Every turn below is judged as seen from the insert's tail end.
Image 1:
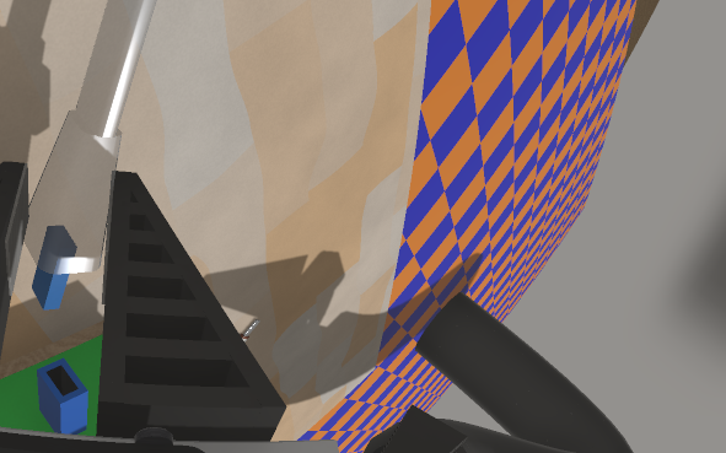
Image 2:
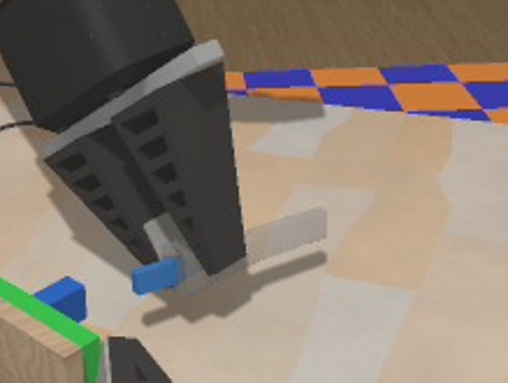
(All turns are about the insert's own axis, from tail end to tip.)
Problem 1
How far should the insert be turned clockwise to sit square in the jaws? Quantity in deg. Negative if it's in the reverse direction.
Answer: 28
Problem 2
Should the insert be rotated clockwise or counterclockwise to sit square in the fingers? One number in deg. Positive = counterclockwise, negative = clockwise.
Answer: -28
